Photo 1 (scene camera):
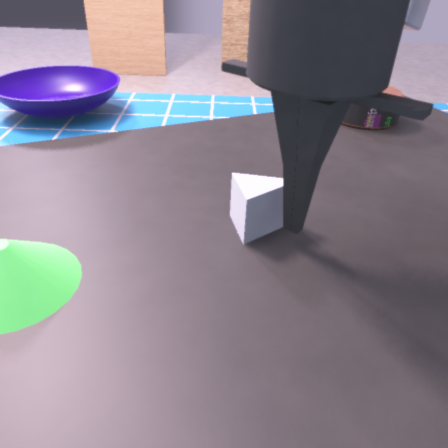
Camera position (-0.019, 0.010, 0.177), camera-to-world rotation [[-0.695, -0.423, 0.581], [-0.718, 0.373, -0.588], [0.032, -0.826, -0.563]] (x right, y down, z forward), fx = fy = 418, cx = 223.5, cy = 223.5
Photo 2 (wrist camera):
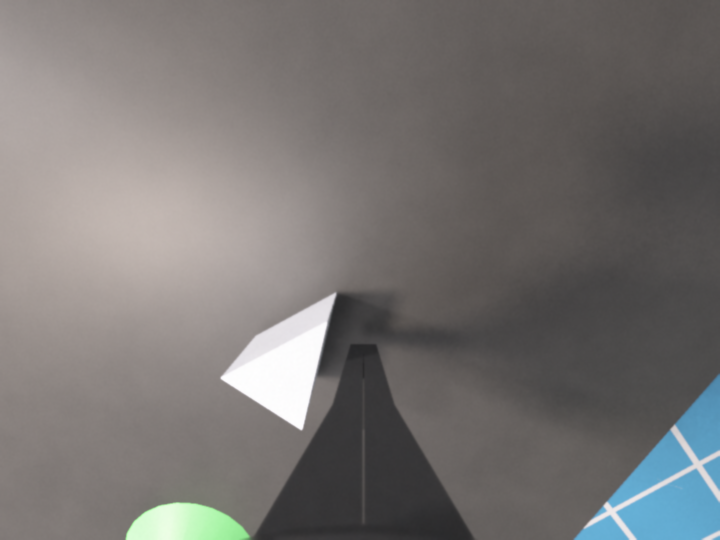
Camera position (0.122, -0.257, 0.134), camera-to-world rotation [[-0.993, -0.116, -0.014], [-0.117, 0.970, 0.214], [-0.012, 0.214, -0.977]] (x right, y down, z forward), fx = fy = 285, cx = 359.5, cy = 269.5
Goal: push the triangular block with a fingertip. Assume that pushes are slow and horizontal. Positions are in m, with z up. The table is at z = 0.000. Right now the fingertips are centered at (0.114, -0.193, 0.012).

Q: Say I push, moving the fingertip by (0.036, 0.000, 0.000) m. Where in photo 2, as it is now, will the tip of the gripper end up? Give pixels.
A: (287, 340)

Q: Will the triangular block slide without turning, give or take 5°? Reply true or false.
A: false
